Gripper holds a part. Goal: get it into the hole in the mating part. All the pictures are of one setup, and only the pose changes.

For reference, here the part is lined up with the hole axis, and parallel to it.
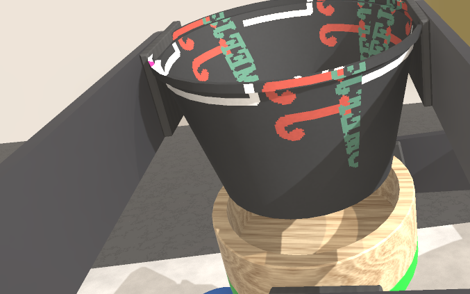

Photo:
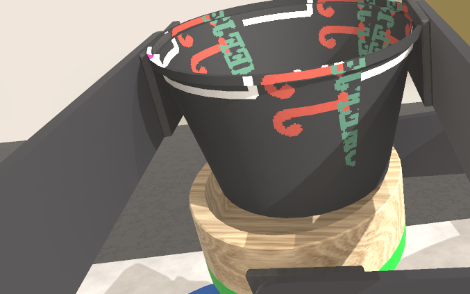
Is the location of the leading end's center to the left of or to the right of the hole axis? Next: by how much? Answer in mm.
Right, 3.0 mm

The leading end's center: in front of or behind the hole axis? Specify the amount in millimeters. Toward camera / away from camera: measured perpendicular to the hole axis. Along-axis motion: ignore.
Behind, 1.7 mm

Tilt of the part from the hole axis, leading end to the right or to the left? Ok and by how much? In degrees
Left, 1.7 deg

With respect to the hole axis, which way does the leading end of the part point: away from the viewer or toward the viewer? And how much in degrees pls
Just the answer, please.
Toward, 1.3 deg

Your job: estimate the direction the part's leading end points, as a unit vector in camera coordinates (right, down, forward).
[0.09, 0.92, 0.38]

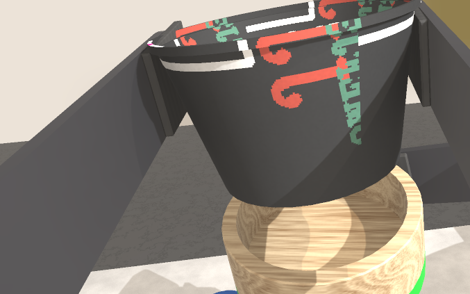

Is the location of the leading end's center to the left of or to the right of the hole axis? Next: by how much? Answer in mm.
Left, 0.5 mm

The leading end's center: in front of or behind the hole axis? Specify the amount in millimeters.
In front, 4.1 mm

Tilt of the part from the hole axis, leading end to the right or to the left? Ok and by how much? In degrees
Right, 1.5 deg

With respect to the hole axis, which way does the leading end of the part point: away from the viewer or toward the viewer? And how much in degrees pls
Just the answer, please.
Toward, 9.6 deg

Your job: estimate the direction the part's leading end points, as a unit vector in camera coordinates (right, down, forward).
[0.16, 0.96, 0.24]

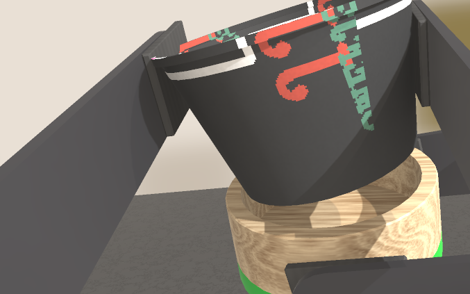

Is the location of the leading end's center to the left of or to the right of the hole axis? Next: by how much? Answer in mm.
Right, 0.6 mm

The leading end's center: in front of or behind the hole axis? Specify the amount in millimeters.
In front, 3.4 mm

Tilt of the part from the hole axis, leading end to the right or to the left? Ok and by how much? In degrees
Right, 10.0 deg

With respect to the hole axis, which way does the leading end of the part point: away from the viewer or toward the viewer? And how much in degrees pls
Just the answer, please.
Toward, 3.0 deg

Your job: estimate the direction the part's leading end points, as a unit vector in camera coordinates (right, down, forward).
[0.29, 0.93, 0.21]
